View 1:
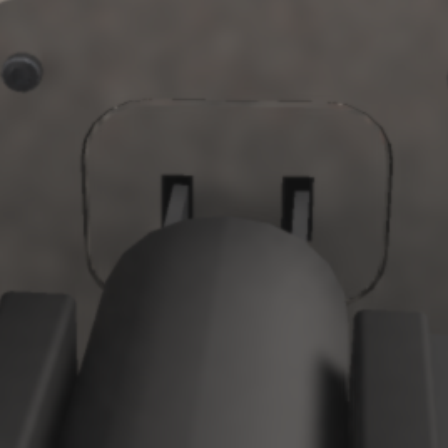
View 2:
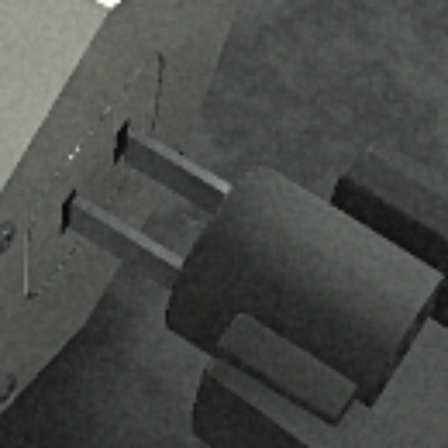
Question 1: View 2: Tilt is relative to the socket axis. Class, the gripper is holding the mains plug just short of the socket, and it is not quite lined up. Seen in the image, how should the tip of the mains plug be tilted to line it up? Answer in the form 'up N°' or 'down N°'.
down 2°
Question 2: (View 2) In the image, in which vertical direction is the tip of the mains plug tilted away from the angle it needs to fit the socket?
Up
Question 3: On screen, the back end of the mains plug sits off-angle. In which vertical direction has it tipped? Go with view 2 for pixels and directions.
Down
